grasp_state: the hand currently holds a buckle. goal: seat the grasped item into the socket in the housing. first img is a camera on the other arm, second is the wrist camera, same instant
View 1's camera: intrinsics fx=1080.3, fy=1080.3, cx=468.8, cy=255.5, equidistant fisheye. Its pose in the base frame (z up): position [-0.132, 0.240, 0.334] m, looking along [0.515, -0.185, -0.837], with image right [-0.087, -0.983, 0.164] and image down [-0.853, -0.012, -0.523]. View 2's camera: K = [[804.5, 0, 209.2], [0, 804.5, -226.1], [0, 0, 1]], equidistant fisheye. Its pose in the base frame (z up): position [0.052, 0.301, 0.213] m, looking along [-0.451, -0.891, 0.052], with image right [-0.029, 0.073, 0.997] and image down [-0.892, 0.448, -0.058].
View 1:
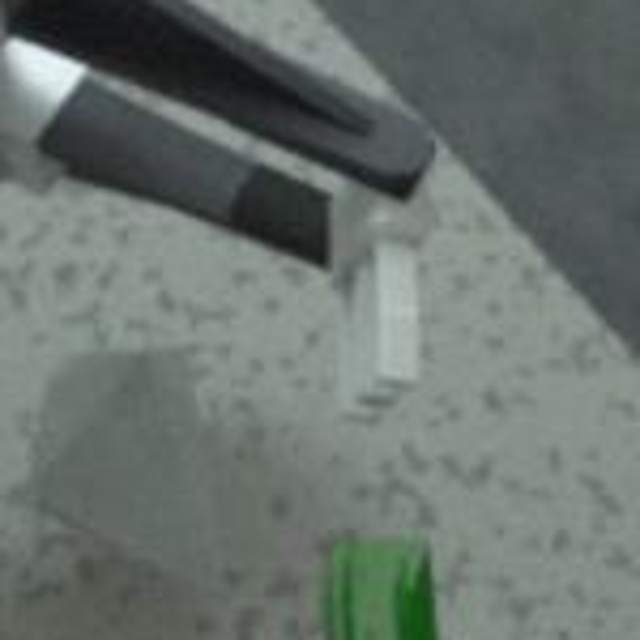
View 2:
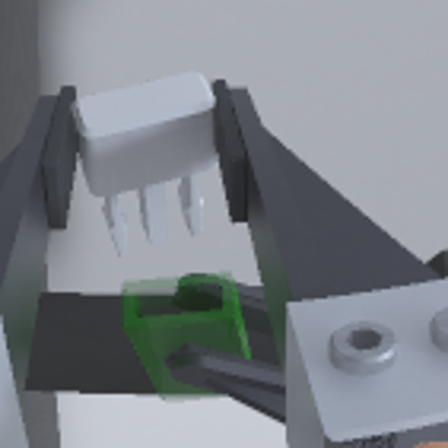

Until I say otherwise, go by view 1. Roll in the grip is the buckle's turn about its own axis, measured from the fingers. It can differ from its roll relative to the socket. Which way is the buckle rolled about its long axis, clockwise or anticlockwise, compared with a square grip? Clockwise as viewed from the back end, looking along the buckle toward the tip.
Anticlockwise
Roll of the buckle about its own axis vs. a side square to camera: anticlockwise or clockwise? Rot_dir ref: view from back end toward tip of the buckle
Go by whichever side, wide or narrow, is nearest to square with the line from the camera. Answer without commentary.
Anticlockwise
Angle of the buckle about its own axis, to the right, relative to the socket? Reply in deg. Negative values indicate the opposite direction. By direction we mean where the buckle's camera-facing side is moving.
+16
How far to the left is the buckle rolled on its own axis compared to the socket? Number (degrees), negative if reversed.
-16
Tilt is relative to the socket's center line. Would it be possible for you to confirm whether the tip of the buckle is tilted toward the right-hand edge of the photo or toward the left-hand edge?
It is tilted toward the left-hand edge.
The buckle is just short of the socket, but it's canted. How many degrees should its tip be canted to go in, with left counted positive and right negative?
-3°
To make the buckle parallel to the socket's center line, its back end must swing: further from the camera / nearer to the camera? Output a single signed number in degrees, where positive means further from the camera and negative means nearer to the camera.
+6
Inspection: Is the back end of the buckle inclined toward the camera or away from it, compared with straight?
The back end is inclined 6° toward the camera.
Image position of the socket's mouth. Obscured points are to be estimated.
(371, 571)
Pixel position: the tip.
(378, 402)
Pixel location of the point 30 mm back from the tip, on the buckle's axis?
(378, 207)
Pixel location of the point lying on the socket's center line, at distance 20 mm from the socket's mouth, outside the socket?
(362, 424)
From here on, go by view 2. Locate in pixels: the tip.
(155, 234)
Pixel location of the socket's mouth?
(177, 299)
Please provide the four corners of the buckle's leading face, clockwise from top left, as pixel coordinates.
(110, 232), (190, 212), (201, 235), (118, 257)
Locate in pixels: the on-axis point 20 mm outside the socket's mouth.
(161, 253)
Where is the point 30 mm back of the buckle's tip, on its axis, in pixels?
(145, 128)
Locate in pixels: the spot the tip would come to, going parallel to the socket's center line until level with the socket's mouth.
(175, 290)
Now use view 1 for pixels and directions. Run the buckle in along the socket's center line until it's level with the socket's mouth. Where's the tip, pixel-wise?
(390, 571)
